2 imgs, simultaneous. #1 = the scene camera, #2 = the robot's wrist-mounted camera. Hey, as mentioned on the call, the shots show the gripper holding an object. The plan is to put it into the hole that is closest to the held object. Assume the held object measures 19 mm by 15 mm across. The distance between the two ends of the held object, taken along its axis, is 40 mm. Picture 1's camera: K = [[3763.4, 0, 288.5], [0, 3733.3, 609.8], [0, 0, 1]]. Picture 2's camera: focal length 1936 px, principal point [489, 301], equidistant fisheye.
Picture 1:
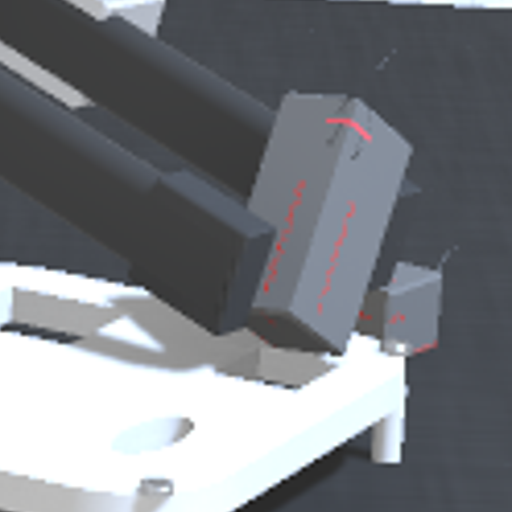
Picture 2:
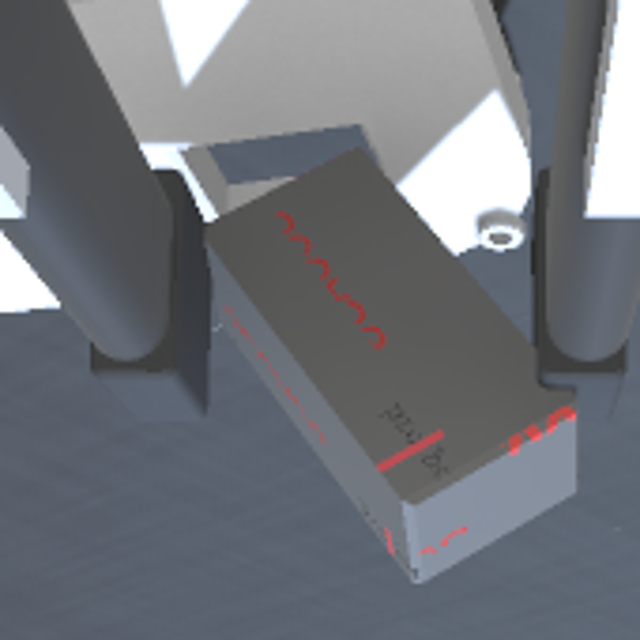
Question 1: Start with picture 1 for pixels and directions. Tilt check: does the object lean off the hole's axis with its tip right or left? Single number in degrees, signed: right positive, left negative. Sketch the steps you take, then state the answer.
Tip at [279, 332]
30 mm back along its center line: [332, 170]
If it were straight, that would be at [292, 159]
The difference has a component of 41.0 px right
At about 6.01 px/mm, that's 41.0 / 6.01 = 6.8 mm
Its tail end leans asin(6.8 / 30) = 13° that way, so its tip points left
Final answer: -13
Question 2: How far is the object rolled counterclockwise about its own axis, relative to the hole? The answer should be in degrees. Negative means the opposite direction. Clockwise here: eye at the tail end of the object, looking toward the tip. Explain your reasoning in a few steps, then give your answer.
Across its tip, its midline runs from [247, 328] to [312, 336]
Matched to the hole, that would run from [243, 325] to [315, 339]
So it's rolled about 13° clockwise
Final answer: -13
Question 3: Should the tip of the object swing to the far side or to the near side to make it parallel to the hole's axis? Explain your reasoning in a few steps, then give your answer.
If it were straight, the object would be seen about 73° from end-on
It's seen about 105° from end-on
Its tail end leans 105 - 73 = 32° to the far side, so its tip points to the near side
Final answer: far side
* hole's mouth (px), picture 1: [277, 365]
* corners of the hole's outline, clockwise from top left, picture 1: [209, 370], [260, 343], [343, 360], [294, 389]
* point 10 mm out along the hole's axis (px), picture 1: [281, 308]
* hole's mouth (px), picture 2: [288, 183]
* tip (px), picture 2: [285, 230]
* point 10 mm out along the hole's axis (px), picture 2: [283, 264]
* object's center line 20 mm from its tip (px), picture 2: [386, 358]
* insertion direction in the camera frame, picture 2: [0.00, -0.86, 0.51]
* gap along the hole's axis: 5.8 mm
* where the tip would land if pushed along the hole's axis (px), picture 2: [288, 183]
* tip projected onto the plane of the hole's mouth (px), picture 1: [277, 365]
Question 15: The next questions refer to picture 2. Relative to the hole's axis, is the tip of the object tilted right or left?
left
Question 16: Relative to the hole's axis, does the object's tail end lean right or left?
right
